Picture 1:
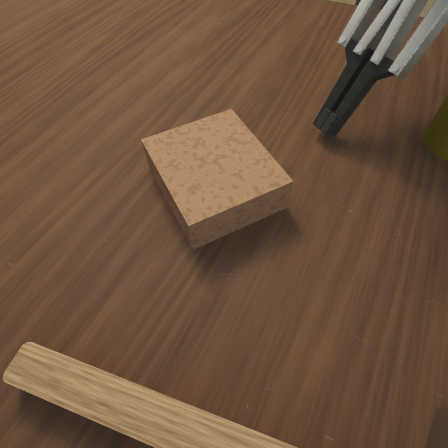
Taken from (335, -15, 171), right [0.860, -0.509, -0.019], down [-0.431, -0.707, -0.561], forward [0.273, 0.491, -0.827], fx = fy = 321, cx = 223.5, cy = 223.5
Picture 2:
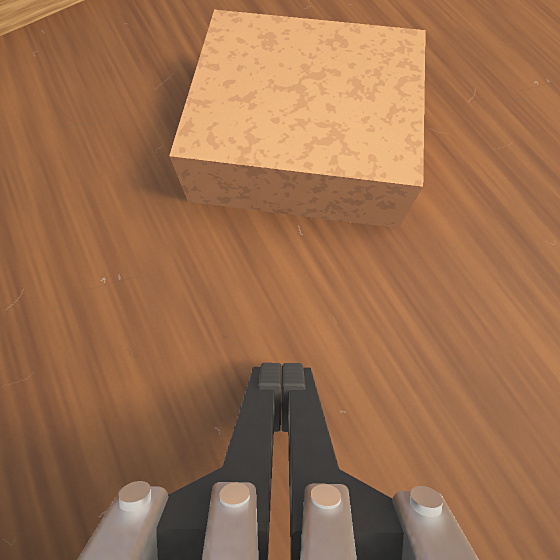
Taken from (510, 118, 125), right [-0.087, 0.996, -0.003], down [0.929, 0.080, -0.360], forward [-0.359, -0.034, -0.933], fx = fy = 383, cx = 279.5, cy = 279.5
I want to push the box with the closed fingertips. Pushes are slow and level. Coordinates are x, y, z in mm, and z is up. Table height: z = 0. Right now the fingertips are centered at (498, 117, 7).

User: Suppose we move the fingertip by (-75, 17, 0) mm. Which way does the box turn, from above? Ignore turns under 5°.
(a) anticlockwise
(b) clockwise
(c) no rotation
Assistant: a
